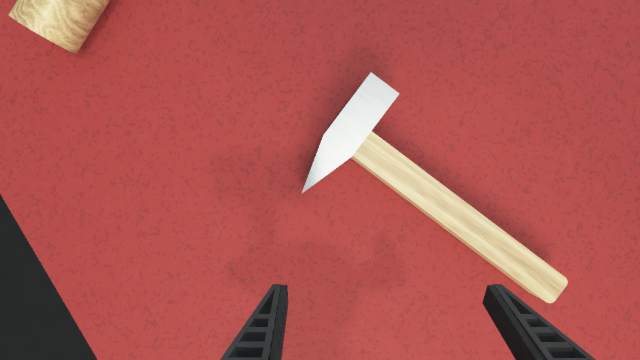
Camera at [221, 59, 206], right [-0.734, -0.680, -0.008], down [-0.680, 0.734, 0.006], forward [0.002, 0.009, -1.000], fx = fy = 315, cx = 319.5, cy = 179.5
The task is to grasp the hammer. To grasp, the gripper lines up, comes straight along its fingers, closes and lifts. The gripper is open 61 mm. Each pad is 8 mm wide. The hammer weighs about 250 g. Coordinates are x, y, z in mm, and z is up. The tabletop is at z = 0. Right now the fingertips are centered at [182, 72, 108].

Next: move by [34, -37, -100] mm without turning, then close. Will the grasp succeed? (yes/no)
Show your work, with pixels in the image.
Open fingertips: [305, 155] and [402, 155]
Their height above the table: 8 mm
Way in: a finger hits the hammer at [408, 166].
Answer: no
